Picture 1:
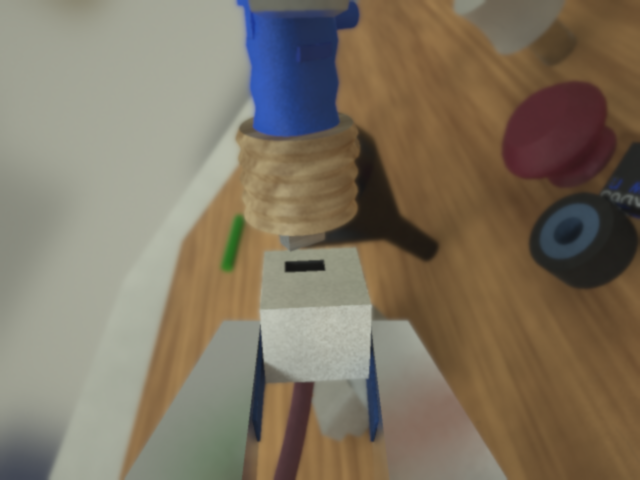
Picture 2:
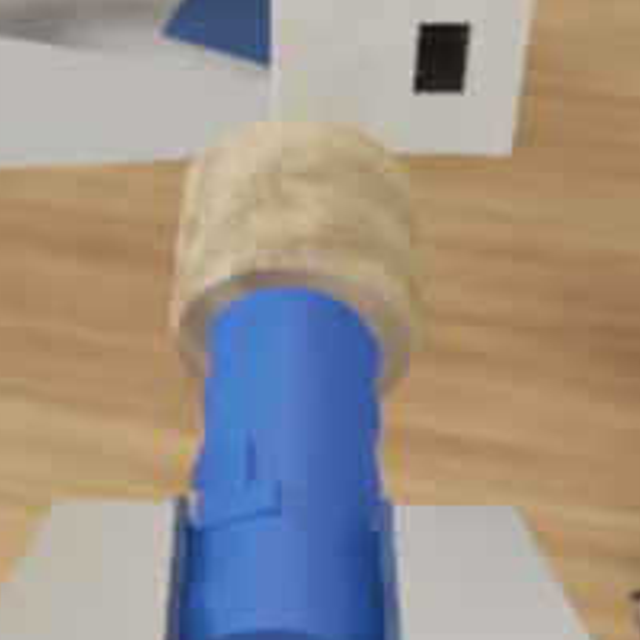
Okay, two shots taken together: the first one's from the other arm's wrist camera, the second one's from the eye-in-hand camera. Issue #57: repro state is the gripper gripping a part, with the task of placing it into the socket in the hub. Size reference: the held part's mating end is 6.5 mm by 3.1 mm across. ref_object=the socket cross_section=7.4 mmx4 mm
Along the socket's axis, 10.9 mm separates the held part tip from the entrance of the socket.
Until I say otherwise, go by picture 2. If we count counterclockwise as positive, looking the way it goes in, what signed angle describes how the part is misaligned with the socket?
30°

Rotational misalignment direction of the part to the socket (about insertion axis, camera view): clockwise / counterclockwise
counterclockwise

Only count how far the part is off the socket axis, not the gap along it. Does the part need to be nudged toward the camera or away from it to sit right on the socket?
Away from it

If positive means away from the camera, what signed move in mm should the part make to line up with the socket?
+1.3 mm

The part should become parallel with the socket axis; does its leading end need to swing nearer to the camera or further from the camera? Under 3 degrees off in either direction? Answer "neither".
neither

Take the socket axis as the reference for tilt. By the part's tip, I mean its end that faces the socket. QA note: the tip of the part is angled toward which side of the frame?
Right

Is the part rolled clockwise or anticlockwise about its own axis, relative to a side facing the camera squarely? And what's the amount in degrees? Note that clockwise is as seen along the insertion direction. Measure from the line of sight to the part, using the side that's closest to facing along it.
anticlockwise, 31 degrees

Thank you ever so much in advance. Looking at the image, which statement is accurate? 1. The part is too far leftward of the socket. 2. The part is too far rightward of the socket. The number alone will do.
1

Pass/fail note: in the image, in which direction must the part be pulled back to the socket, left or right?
Right
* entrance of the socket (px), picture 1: (304, 266)
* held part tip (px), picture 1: (302, 242)
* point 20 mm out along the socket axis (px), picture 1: (301, 164)
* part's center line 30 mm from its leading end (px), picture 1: (292, 39)
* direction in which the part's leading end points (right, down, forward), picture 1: [0.03, 0.87, 0.49]
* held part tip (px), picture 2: (302, 150)
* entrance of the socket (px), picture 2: (441, 59)
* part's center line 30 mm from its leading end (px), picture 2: (288, 485)
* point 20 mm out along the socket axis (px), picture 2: (458, 245)
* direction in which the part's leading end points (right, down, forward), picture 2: [0.06, -0.71, 0.70]
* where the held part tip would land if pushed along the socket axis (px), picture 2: (302, 54)
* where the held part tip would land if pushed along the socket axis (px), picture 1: (304, 299)

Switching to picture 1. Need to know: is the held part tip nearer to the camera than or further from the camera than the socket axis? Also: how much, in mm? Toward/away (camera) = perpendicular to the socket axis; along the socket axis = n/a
nearer, 11.0 mm

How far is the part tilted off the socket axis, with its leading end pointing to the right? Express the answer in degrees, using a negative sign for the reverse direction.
1
